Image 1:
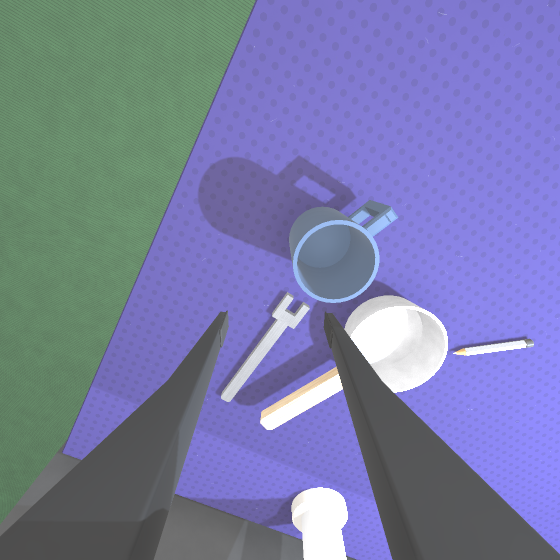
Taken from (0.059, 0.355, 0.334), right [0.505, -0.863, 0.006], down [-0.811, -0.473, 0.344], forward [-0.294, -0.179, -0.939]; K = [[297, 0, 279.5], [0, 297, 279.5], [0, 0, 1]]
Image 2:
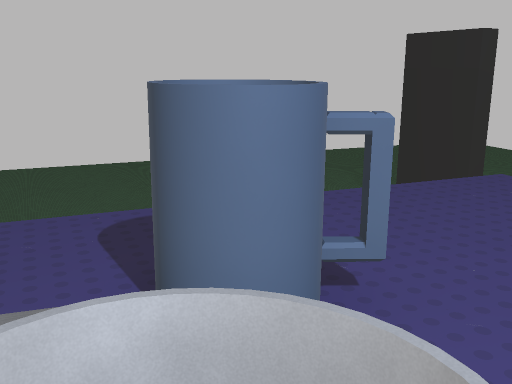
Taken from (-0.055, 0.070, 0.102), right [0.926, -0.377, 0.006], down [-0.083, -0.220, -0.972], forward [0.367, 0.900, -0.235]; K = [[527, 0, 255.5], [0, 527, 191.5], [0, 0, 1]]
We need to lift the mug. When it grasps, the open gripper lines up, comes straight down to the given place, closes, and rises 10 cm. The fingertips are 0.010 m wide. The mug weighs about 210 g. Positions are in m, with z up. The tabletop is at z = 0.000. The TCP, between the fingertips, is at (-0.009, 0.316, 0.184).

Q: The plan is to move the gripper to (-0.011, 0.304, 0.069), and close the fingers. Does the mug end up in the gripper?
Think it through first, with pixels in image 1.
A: Open fingertips: (258, 269) and (316, 269)
Their height above the table: 0.069 m
Way in: clear.
The fingers overlap it by 0.025 m from their tips.
Width at the pads: 0.006 m
Once gripped, the pads press on it about 5° from head-on.
Weight: about 210 g
Center of mass: (331, 244), 0.041 m horizontally from the middle of where it's gripped
The pads can hold that.
Answer: Yes.

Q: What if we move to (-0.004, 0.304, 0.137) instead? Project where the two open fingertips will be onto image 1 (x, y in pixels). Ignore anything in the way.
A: (258, 290) and (333, 291)

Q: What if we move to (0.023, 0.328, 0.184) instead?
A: (235, 262) and (338, 263)
